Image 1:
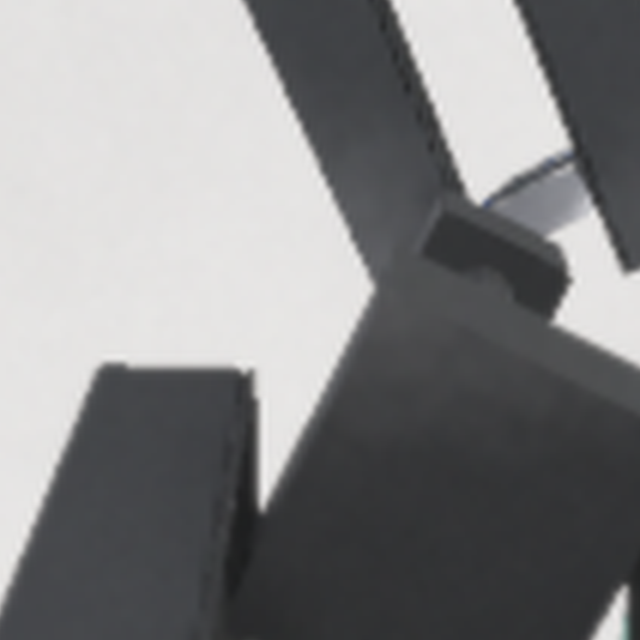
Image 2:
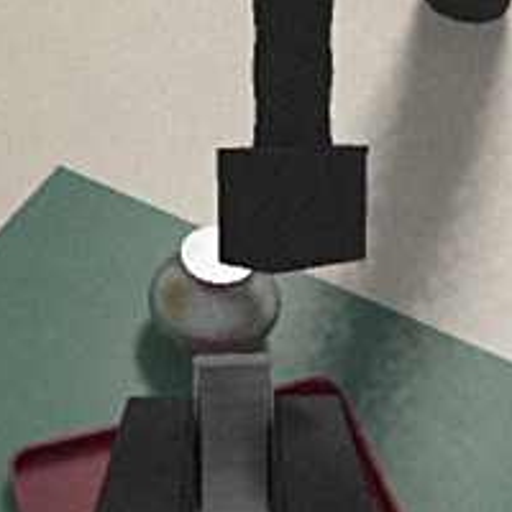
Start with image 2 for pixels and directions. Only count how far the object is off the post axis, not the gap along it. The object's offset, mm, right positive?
7.0 mm
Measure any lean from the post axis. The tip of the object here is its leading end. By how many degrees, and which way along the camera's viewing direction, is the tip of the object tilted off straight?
6° toward the camera
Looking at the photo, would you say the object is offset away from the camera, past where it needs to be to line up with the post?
Yes
